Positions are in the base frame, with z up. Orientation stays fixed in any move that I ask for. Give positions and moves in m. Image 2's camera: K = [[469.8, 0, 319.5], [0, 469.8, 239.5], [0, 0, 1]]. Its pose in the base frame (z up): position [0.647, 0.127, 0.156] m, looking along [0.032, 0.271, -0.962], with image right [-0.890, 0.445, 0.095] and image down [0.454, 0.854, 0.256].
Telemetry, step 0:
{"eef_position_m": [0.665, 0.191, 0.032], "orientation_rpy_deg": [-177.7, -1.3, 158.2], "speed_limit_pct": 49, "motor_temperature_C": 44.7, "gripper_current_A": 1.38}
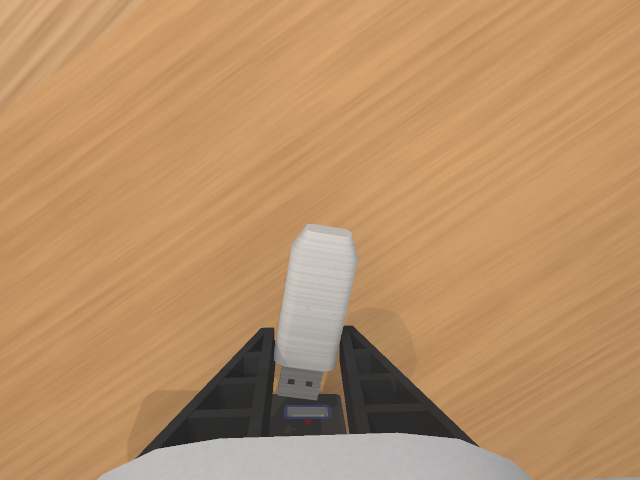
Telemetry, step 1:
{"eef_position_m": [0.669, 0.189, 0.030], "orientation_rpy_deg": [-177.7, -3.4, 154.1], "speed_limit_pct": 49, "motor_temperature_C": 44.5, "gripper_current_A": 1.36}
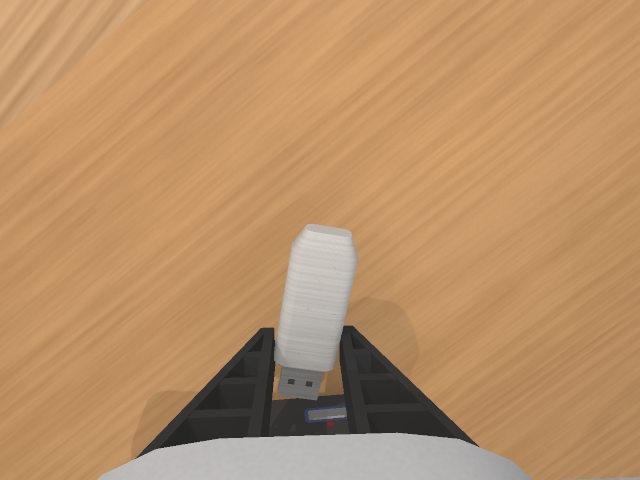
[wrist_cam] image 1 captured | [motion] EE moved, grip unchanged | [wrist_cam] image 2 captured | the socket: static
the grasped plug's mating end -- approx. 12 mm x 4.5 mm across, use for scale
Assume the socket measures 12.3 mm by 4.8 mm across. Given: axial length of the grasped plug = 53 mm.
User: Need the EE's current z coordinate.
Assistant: 0.030
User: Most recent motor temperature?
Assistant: 44.5 C
